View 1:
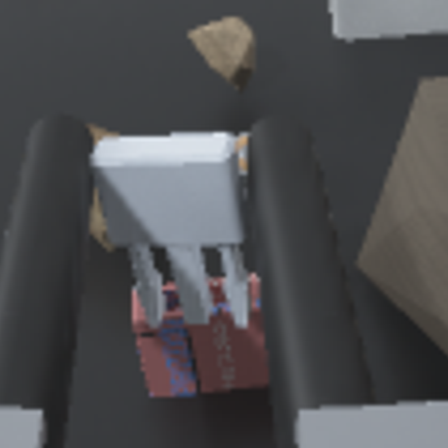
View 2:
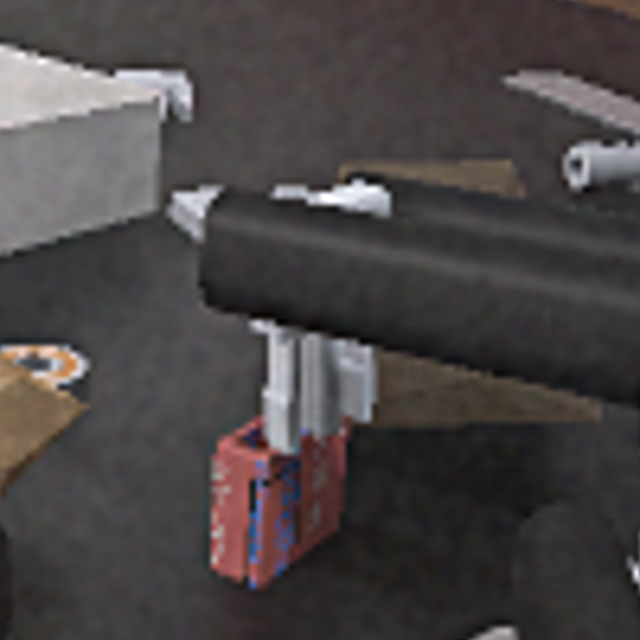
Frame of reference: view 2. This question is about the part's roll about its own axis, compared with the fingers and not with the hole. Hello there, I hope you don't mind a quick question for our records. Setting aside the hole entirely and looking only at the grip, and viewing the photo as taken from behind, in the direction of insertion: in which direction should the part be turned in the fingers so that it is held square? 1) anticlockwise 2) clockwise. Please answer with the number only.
1
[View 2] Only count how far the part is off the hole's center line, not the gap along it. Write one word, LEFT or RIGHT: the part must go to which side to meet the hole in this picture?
LEFT
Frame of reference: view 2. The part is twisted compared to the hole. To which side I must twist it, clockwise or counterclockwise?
Counterclockwise
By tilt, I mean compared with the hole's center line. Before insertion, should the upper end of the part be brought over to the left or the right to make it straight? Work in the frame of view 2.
right
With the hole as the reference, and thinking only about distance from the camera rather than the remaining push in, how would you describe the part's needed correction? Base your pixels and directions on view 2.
Further from the camera
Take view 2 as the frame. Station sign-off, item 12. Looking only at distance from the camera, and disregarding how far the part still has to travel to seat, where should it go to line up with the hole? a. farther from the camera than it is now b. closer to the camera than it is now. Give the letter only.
a
